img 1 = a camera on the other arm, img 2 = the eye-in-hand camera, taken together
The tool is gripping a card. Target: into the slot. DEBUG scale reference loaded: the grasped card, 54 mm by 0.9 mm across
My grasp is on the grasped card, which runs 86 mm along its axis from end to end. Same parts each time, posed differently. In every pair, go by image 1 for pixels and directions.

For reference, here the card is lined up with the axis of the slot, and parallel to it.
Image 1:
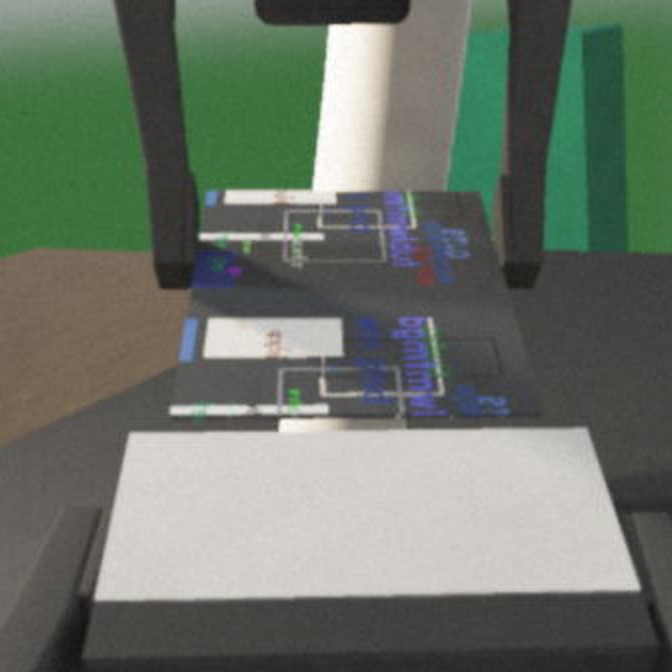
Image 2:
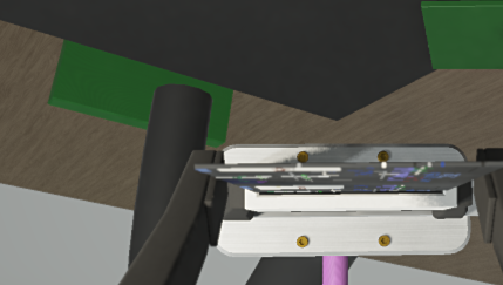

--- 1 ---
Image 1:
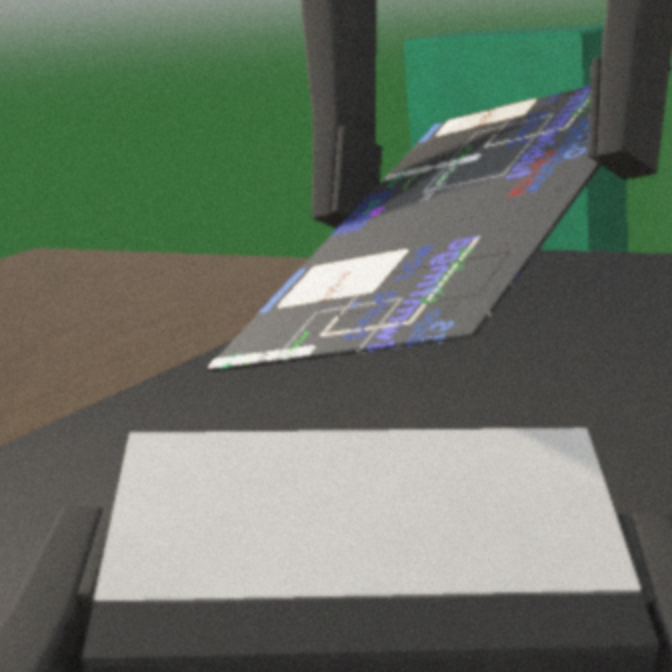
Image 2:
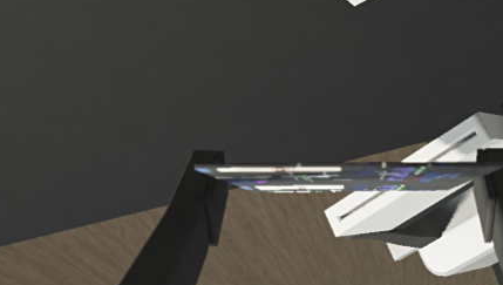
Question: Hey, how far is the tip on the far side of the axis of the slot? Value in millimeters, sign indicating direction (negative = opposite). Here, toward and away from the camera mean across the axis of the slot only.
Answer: -2.1
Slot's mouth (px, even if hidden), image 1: [360, 458]
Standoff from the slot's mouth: 26.3 mm

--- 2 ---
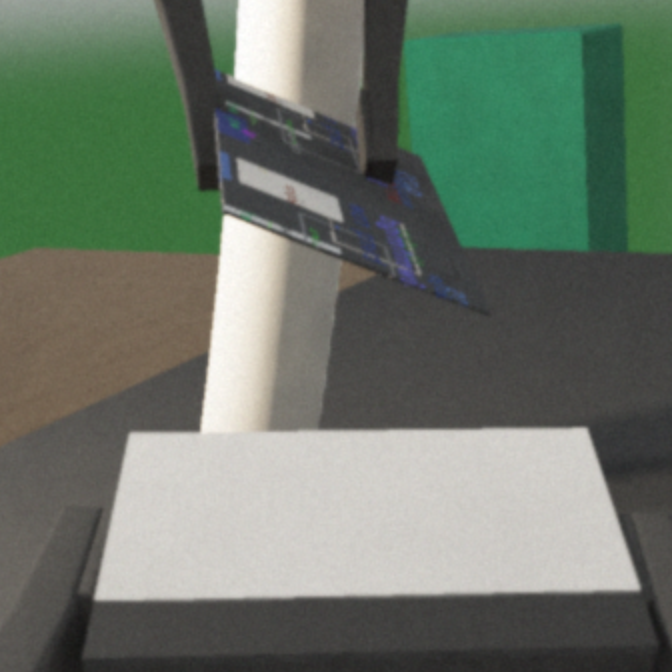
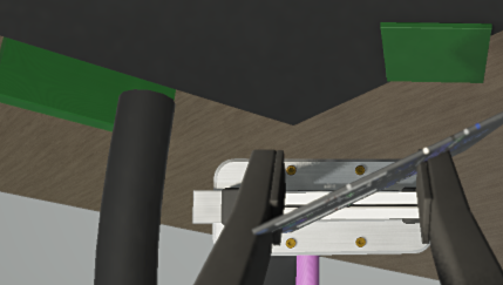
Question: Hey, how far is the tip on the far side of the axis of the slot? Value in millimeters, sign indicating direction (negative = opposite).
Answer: 2.9
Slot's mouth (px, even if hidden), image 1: [360, 458]
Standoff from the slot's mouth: 68.5 mm

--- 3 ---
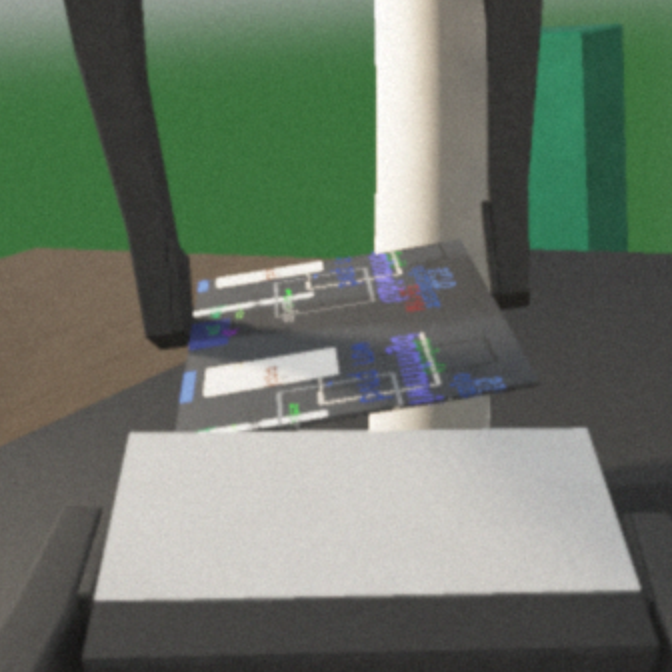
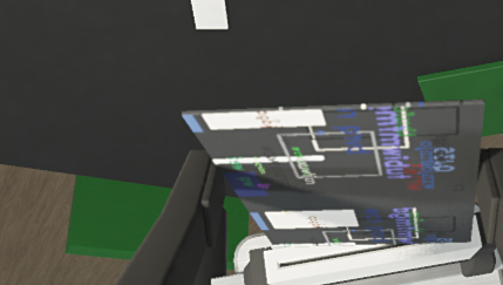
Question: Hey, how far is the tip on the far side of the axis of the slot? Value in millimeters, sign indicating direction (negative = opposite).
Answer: 0.1
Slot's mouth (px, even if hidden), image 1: [360, 458]
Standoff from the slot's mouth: 12.0 mm
